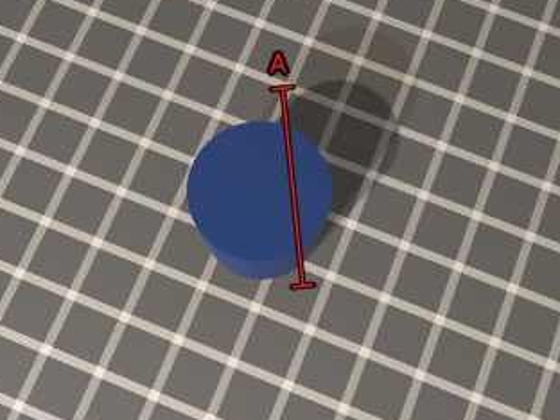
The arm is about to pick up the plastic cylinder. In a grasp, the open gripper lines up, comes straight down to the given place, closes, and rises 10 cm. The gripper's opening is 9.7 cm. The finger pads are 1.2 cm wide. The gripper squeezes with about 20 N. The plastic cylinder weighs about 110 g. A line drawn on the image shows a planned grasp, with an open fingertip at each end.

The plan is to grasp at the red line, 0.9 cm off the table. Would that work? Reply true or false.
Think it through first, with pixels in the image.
Open fingertips: (282, 88) and (302, 285)
Way in: clear.
The fingers overlap it by 3.7 cm from their tips.
Width at the pads: 5.2 cm
Once gripped, the pads press on it about 10° from head-on.
Weight: about 110 g
Center of mass: (260, 207), 1.6 cm horizontally from the middle of where it's gripped
The pads can hold that.
Answer: true
